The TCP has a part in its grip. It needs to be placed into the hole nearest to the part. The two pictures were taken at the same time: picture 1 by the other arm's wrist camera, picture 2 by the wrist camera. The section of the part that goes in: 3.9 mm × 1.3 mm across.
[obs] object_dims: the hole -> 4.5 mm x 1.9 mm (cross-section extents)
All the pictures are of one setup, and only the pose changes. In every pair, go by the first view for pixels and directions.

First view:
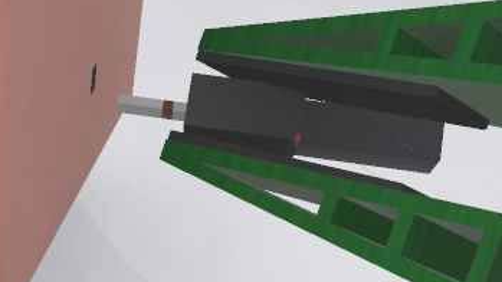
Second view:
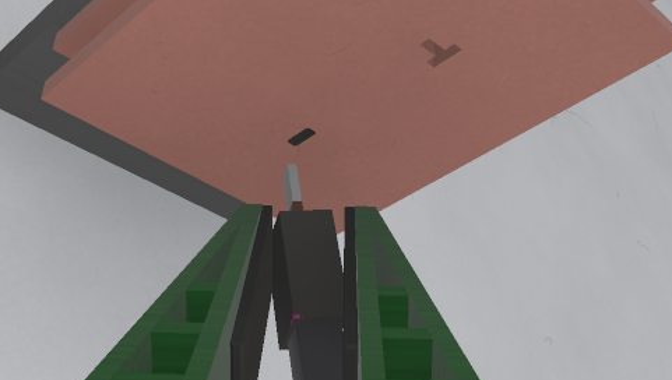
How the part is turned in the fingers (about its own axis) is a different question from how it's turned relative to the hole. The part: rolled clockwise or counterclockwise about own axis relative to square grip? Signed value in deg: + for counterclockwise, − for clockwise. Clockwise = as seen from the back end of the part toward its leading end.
-12.8
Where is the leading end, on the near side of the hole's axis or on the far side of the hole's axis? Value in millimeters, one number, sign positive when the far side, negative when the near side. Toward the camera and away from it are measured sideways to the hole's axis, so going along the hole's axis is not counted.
2.9
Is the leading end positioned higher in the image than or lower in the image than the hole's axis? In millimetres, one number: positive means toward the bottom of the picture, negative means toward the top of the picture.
2.2
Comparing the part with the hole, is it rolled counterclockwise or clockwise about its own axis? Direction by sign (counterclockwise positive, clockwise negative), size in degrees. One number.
33.2
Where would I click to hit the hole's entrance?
[93, 79]
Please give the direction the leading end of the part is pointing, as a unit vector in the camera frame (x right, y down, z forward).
[-0.97, -0.15, 0.17]

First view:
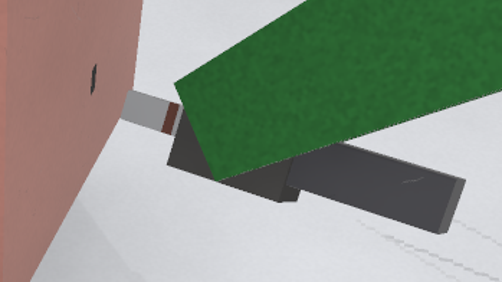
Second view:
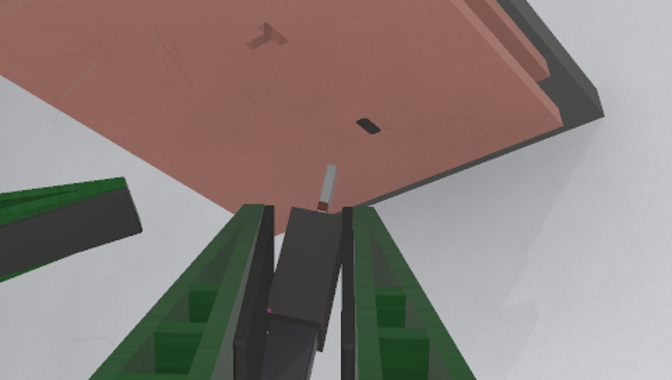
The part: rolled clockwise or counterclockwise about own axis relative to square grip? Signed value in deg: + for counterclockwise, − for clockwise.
-0.1
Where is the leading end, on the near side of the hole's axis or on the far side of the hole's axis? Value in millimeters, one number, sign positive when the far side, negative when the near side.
-5.5
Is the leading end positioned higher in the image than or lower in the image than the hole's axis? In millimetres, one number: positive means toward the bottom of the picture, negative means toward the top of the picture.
2.1
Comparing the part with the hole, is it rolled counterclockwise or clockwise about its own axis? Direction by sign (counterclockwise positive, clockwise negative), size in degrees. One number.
-34.7
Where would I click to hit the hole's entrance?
[93, 79]
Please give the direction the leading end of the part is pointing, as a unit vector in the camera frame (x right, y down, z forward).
[-0.81, -0.33, 0.48]

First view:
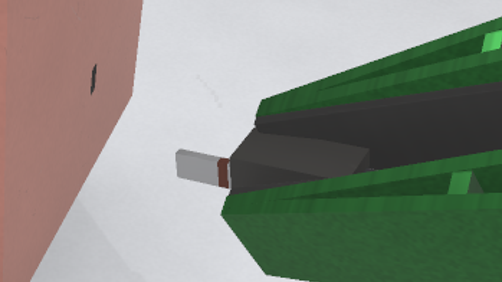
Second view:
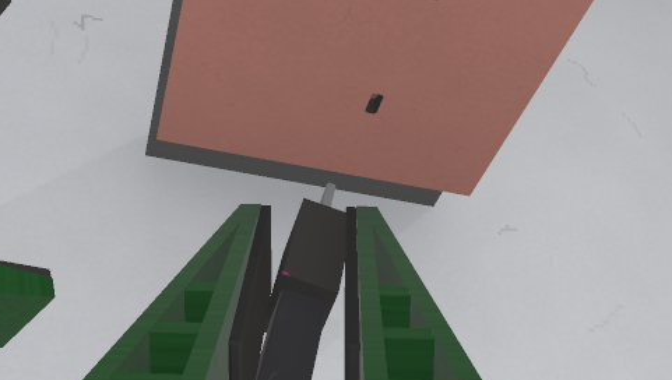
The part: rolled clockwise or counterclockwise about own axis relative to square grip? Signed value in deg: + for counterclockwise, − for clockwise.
-16.6
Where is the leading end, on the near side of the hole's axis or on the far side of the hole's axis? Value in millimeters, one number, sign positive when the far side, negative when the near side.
-0.8
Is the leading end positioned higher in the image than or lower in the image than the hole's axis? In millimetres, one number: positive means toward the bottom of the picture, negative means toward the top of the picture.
7.8
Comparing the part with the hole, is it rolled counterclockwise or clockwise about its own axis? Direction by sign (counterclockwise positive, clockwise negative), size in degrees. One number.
-0.9
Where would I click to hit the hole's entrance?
[93, 79]
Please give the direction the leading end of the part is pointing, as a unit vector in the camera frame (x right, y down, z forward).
[-0.81, -0.23, 0.53]

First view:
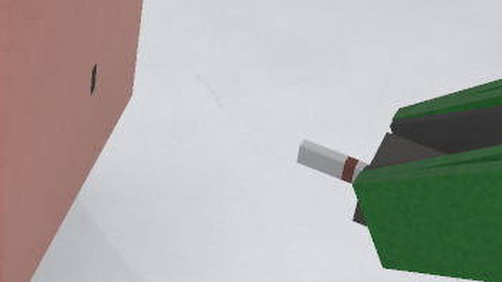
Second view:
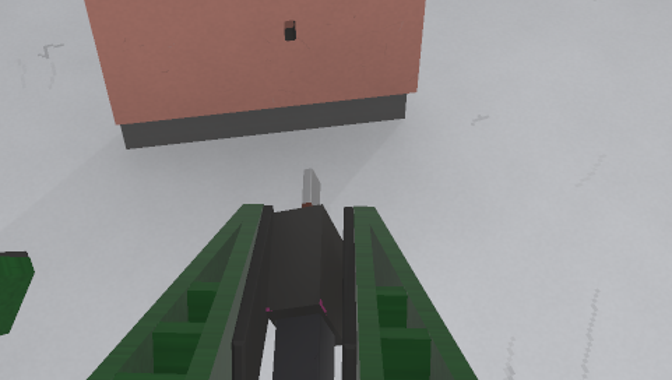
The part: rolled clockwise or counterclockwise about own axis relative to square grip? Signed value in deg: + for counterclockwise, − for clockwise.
18.1
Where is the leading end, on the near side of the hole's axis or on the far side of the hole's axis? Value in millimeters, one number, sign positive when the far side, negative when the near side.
1.6
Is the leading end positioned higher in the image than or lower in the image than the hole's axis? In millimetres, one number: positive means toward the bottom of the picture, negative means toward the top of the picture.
2.4
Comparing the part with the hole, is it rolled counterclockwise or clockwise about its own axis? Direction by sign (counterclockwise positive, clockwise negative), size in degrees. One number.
18.1
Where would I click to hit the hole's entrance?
[93, 79]
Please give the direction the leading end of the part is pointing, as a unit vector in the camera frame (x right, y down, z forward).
[-0.85, -0.39, 0.36]
